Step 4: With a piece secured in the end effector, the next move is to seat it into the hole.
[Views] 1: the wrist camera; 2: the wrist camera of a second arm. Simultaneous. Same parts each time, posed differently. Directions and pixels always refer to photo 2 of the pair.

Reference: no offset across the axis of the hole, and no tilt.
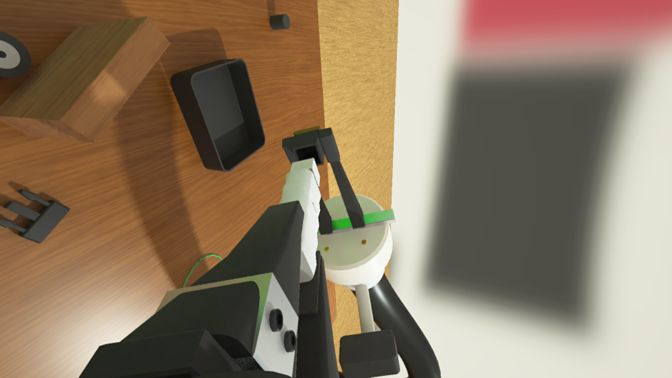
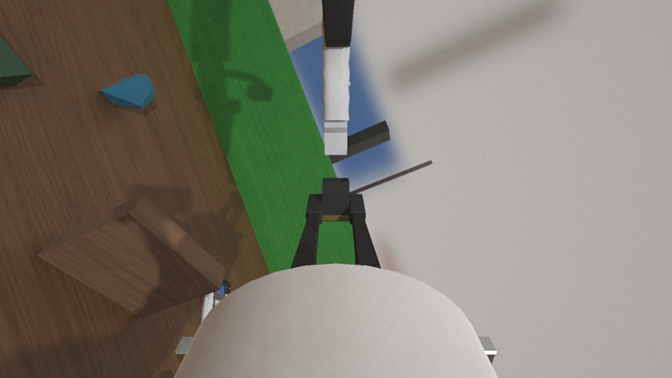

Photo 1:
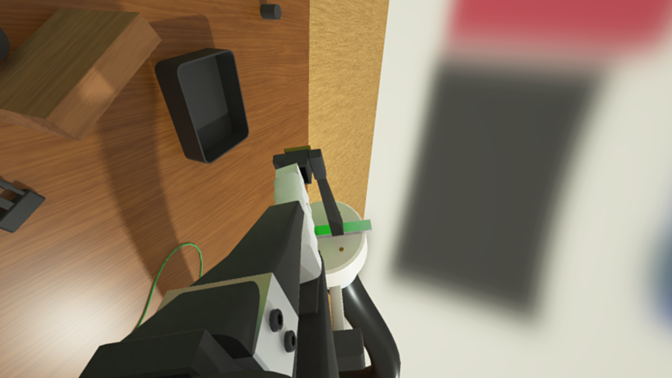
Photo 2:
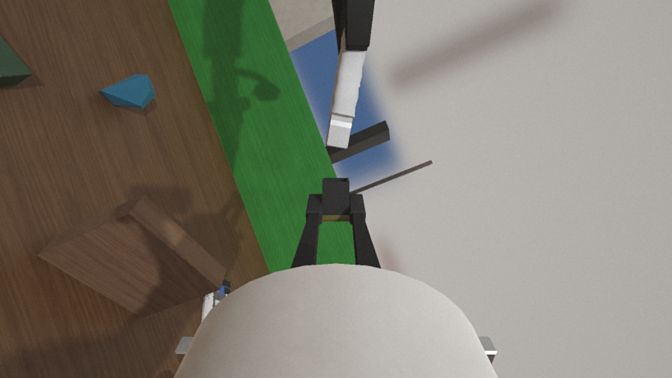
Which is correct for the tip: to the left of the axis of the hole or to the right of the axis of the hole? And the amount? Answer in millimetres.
0 mm

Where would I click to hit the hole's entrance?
(335,179)

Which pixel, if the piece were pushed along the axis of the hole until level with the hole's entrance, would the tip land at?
(335,176)

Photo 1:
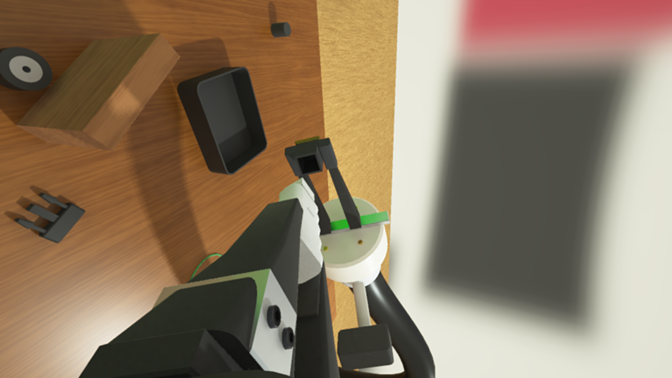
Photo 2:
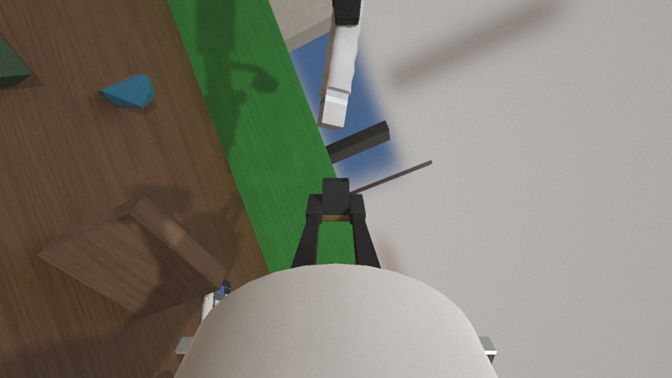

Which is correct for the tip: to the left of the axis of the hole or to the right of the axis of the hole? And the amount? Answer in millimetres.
3 mm left

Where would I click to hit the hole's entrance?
(335,179)

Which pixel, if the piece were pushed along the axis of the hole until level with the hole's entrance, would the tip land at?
(330,179)

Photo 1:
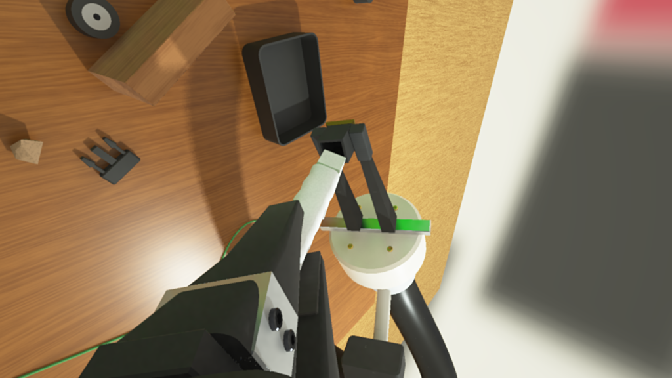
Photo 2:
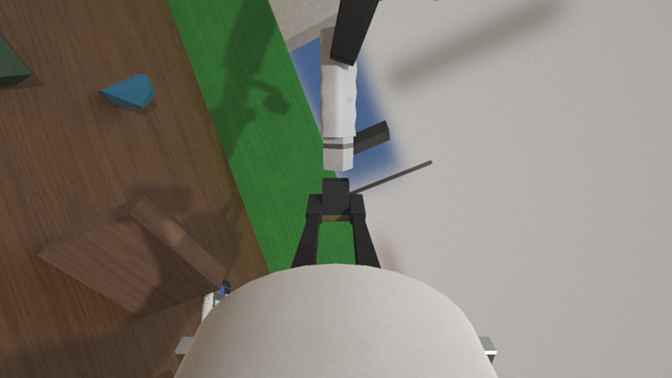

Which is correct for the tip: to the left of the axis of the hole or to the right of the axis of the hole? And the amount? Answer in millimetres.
2 mm right

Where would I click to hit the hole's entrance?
(335,179)

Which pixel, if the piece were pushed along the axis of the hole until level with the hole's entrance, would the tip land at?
(338,180)

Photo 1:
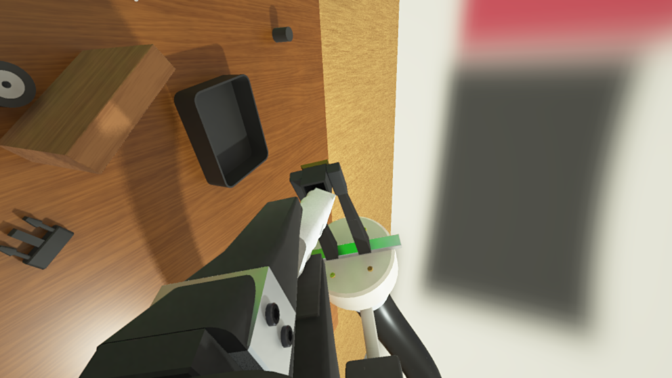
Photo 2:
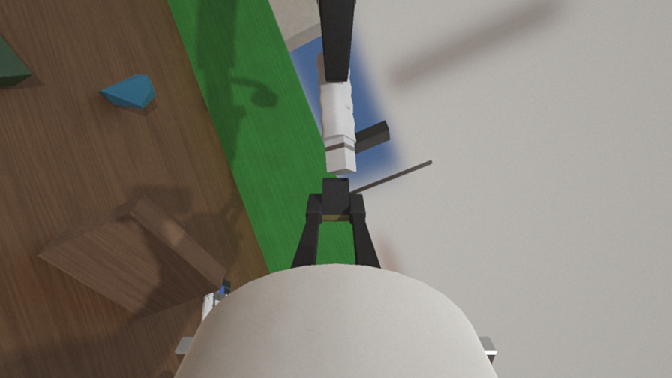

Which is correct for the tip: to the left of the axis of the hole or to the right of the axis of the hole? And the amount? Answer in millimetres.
4 mm right

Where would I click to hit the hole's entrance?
(335,179)

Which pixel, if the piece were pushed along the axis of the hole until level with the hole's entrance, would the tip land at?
(342,180)

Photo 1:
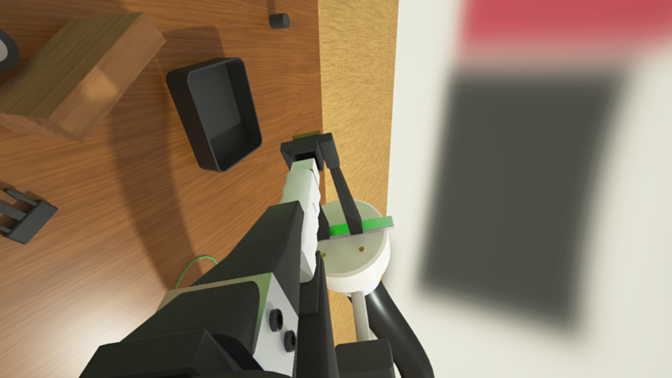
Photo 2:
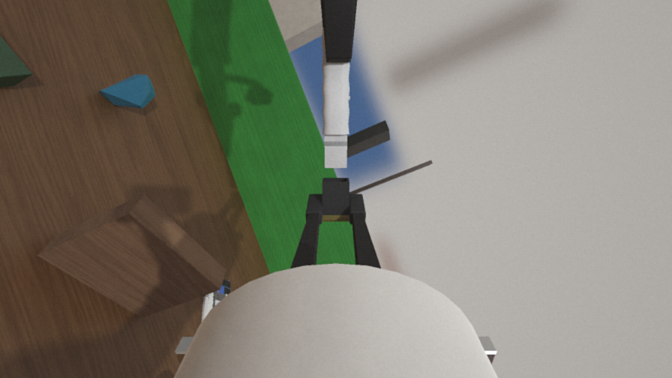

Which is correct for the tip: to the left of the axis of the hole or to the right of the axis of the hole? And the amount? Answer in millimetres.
0 mm

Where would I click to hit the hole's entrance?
(335,179)

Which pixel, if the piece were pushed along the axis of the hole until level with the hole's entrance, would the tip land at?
(335,179)
